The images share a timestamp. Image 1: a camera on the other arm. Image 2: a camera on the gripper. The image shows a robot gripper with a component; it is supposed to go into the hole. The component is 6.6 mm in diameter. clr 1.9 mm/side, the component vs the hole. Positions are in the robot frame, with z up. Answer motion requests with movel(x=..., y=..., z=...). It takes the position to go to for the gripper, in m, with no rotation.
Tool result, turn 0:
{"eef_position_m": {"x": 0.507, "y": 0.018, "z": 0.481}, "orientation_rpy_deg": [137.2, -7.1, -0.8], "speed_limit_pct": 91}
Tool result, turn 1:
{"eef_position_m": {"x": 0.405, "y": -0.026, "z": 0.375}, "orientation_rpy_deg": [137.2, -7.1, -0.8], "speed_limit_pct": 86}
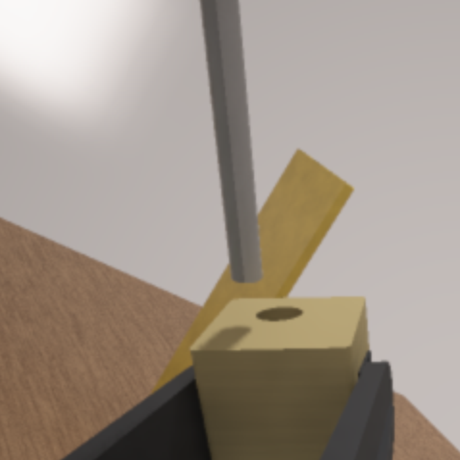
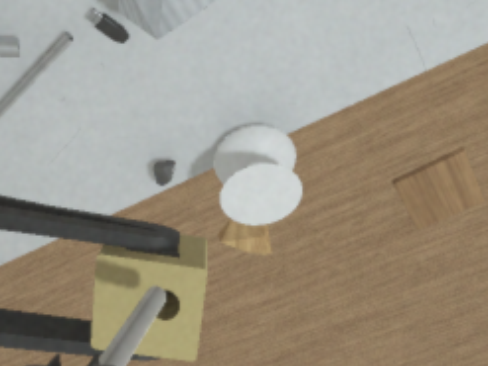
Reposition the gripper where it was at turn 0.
movel(x=0.507, y=0.018, z=0.481)
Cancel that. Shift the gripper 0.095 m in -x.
movel(x=0.310, y=-0.026, z=0.375)
